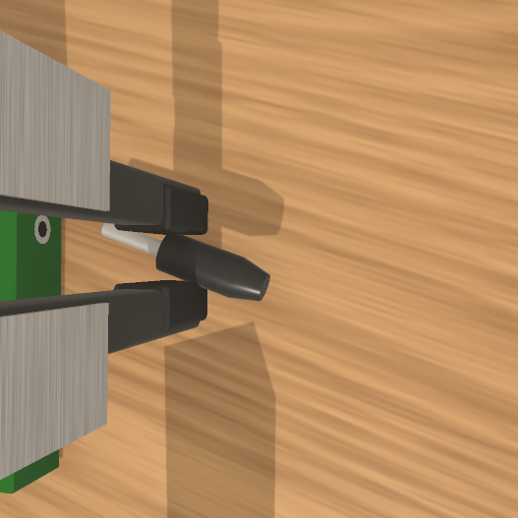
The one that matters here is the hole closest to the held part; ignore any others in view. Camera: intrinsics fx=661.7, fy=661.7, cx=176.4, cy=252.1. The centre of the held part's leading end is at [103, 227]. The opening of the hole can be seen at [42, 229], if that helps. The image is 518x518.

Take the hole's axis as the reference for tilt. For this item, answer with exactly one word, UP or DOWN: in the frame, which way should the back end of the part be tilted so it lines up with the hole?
UP
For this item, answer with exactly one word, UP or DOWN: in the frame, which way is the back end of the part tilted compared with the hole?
DOWN
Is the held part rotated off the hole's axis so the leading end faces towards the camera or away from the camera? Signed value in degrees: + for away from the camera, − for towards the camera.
+1
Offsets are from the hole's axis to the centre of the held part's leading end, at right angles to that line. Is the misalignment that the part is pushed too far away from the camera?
No
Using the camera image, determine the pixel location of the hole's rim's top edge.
[42, 220]
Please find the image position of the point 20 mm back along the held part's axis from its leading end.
[173, 253]
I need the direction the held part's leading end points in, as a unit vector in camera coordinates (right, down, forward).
[-0.88, -0.33, 0.34]
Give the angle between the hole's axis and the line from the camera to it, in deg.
58
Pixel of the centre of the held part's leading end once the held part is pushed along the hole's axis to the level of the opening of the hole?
[34, 228]
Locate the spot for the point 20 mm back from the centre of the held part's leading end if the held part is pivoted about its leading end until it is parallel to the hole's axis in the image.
[177, 227]
